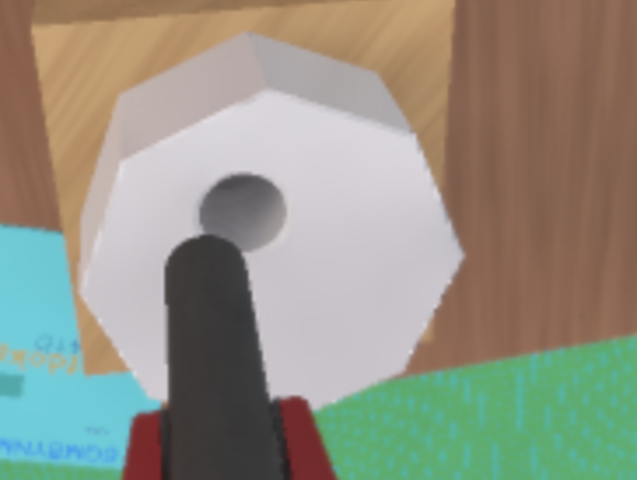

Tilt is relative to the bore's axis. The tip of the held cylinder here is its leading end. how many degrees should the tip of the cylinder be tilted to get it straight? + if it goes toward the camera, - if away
+3°
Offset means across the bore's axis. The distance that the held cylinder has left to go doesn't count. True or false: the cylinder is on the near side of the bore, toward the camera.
True
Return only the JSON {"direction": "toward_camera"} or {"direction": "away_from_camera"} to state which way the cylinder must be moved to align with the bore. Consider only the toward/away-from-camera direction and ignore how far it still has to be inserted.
{"direction": "away_from_camera"}
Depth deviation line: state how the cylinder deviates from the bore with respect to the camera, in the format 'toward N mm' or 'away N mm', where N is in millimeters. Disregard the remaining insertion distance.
toward 4 mm
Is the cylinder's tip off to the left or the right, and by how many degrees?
The right, 2°
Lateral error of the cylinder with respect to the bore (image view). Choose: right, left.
Left
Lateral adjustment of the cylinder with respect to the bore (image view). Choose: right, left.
Right
